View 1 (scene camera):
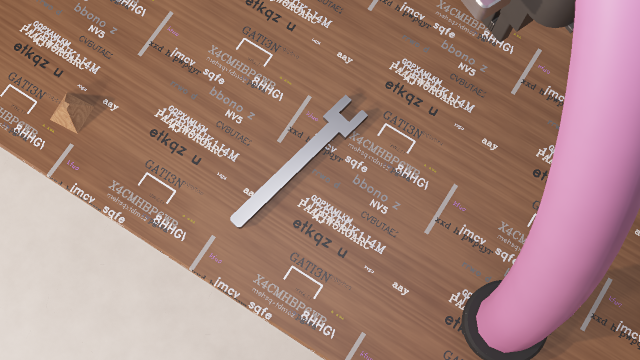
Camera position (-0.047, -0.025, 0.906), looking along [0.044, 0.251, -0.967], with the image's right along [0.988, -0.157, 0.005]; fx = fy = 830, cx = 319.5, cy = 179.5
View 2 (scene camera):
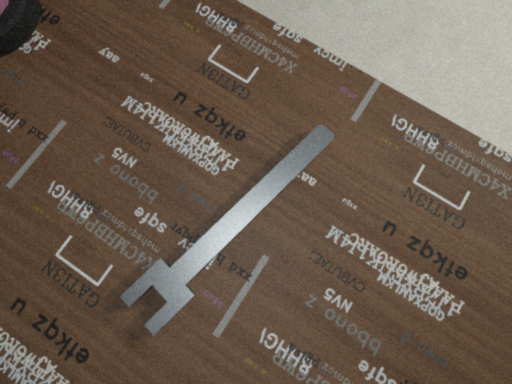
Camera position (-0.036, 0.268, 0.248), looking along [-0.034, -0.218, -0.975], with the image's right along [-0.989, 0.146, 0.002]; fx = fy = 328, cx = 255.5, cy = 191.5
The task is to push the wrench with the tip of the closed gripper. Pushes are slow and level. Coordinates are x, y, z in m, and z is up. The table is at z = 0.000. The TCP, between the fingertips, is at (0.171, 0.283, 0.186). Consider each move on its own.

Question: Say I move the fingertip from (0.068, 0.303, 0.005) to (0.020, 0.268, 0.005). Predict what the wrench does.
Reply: It slides along with almost no turn.

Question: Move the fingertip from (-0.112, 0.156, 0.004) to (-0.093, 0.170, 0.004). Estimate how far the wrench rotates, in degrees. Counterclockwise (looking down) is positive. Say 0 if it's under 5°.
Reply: 0

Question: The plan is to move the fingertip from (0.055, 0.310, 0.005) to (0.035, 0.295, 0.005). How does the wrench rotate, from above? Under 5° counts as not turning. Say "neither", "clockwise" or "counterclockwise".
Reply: neither

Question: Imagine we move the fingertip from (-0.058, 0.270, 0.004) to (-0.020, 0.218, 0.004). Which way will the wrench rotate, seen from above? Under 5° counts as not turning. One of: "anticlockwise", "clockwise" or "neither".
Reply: anticlockwise

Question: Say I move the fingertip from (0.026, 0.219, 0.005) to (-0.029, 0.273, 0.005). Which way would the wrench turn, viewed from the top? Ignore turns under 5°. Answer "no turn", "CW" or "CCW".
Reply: CCW

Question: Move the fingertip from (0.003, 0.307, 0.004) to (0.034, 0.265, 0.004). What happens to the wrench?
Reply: It slides, and turns clockwise by about 20° (seen from above).

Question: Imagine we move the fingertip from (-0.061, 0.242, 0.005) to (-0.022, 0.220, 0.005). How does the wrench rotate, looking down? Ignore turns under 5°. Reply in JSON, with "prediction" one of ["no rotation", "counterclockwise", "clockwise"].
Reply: {"prediction": "counterclockwise"}

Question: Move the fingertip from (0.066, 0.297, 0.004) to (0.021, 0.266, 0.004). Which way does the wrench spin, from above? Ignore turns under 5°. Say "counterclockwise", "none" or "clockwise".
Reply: none

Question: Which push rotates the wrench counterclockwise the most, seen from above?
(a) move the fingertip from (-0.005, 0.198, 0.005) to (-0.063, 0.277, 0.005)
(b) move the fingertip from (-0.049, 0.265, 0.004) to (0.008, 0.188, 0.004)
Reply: (b)
